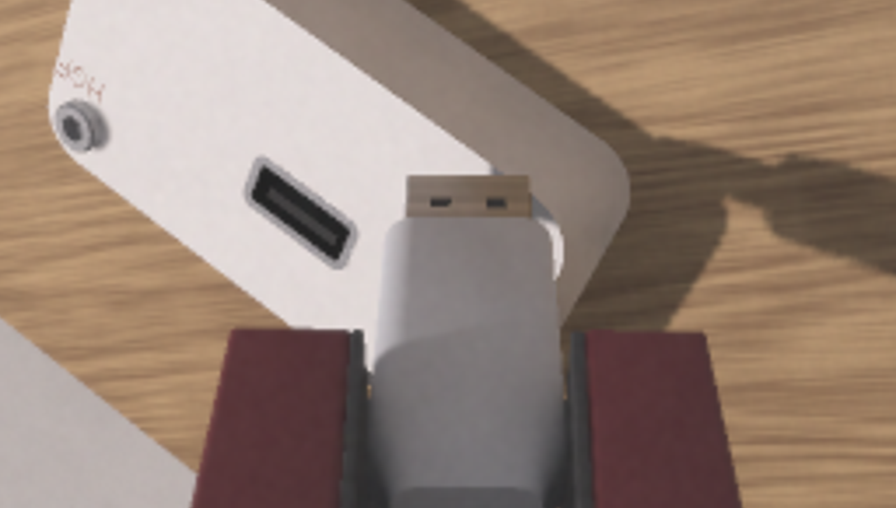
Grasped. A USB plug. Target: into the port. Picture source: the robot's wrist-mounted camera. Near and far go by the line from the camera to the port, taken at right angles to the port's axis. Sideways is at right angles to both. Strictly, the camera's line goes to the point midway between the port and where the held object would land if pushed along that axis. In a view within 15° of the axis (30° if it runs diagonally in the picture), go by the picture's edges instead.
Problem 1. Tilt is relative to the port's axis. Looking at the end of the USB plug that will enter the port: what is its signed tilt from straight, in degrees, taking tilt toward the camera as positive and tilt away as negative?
-21°
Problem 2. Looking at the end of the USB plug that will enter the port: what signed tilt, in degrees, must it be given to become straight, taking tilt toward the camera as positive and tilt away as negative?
21°
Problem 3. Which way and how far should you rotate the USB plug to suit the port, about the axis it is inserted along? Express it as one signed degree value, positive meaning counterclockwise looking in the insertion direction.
-23°
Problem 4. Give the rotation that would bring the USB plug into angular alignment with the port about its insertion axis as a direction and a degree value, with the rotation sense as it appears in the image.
clockwise 23 deg
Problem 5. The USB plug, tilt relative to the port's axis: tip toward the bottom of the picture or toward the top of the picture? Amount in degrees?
Up, 23°
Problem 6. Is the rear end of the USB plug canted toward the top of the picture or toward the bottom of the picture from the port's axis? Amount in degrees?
Down, 23°
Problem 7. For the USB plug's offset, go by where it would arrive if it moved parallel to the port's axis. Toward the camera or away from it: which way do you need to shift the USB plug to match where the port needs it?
Away
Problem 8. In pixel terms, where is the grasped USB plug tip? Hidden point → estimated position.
[468, 193]
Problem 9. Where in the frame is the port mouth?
[300, 213]
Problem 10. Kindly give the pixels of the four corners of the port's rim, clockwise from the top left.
[262, 163], [351, 229], [337, 263], [250, 197]
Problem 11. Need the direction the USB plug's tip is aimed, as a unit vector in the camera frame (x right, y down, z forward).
[0.01, -0.59, 0.81]
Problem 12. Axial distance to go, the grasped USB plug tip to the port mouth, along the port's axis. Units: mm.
4 mm
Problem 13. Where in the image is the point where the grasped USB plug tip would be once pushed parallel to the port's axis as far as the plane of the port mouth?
[488, 178]
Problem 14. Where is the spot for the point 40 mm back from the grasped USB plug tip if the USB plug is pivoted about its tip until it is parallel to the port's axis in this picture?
[215, 378]
